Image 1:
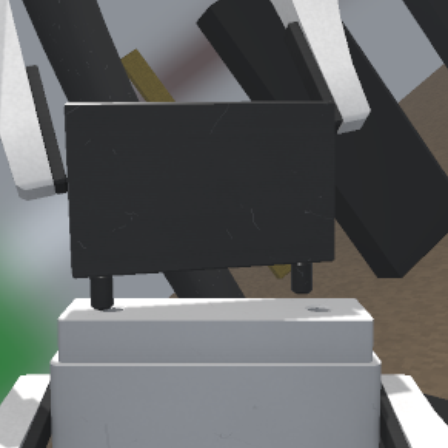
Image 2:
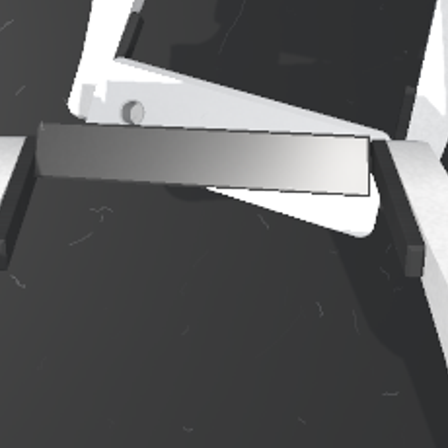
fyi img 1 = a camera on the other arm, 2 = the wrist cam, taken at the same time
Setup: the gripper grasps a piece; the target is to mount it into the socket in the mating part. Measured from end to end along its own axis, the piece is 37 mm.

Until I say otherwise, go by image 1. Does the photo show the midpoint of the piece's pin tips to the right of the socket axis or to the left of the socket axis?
Left
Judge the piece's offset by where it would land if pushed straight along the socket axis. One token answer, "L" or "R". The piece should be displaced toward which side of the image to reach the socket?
R
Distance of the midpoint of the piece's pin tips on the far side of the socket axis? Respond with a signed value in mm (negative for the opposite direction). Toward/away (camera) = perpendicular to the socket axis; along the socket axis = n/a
2.1
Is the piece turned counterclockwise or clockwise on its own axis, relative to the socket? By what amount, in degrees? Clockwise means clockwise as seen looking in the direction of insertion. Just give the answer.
Counterclockwise, 14°
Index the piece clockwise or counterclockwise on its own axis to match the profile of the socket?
Clockwise
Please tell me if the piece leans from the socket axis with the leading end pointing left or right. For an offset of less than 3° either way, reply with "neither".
neither
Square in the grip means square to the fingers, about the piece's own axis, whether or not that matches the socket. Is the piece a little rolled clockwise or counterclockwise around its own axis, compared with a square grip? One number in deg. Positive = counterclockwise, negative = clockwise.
-2
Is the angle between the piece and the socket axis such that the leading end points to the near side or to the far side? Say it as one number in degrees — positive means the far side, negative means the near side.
0
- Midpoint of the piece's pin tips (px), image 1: (205, 300)
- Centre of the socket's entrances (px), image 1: (215, 308)
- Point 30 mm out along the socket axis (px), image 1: (215, 145)
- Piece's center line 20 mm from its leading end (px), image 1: (203, 194)
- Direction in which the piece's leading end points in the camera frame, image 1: [0.02, 0.99, 0.11]
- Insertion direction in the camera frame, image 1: [0.00, 0.99, 0.11]
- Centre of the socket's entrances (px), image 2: (226, 141)
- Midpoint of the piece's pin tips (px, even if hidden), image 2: (232, 155)
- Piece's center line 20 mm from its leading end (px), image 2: (214, 156)
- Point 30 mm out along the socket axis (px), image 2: (193, 138)
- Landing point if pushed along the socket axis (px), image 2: (232, 155)
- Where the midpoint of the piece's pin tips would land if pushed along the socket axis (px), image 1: (205, 305)
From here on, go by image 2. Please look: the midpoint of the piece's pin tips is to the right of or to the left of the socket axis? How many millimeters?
Right, 1.2 mm
